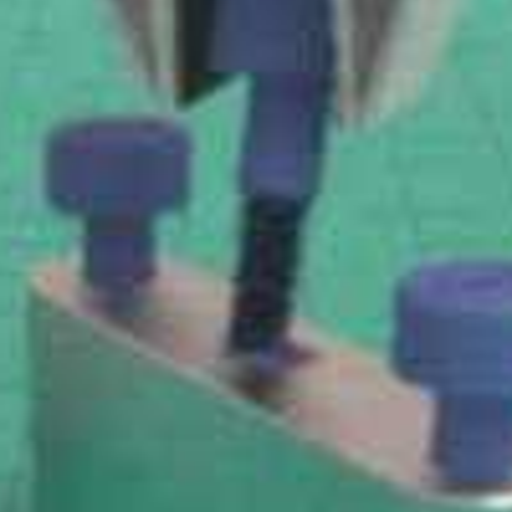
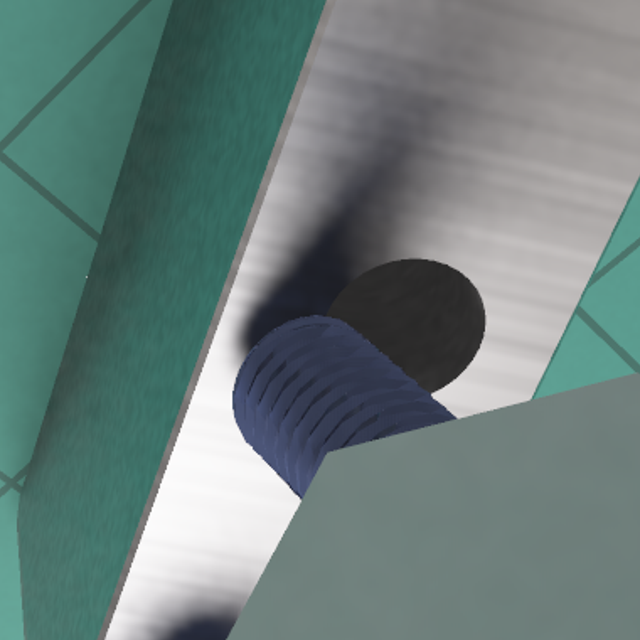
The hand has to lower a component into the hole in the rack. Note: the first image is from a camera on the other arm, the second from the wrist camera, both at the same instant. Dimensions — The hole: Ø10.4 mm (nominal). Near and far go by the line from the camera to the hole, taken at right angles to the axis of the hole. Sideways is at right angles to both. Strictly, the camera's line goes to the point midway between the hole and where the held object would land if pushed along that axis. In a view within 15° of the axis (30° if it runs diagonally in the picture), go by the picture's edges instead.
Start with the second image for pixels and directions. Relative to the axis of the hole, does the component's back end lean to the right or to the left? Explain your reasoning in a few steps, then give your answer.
Leading end at (300, 385)
10 mm back along its center line: (372, 455)
If it were straight, that would be at (327, 475)
The difference has a component of 49.3 px to the right
At about 17.2 px/mm, that's 49.3 / 17.2 = 2.9 mm
Its back end leans asin(2.9 / 10) = 17° that way, so its leading end points to the left
Answer: Right
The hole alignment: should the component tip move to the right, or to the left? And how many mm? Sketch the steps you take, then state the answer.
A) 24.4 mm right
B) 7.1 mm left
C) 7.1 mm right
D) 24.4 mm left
Leading end at (300, 385), hole at (403, 332)
Gap along the axis ≈ 1.4 mm
Pushed straight in, it lands at (297, 372)
Its miss has a component of 113.7 px to the left
Scale that way ≈ 16.05 px/mm
Offset = 113.7 / 16.05 = 7.1 mm
Answer: C
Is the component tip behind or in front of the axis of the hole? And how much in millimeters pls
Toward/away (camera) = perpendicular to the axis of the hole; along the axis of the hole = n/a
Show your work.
The second image: leading end at (300, 385), hole at (403, 332)
The first image: leading end at (254, 360), hole at (277, 356)
Let g be the gap along the axis, d the offset away from the second image's camera, and s the offset to the right in the second image
s ≈ -7.1 mm
In the second image it looks 0.7 mm out along the axis: 0.55 g + 0.83 d + 0.04 s = 0.7
In the first image it looks -0.5 mm out along the axis: 0.96 g - 0.11 d + 0.26 s = -0.5
Solving: g = 1.4 mm, d = 0.2 mm
Answer: 0.2 mm behind
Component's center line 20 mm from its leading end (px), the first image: (278, 181)
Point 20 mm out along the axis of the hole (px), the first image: (281, 184)
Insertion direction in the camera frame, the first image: [0.02, 0.88, 0.47]
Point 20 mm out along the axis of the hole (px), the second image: (476, 519)
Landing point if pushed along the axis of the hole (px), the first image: (254, 372)
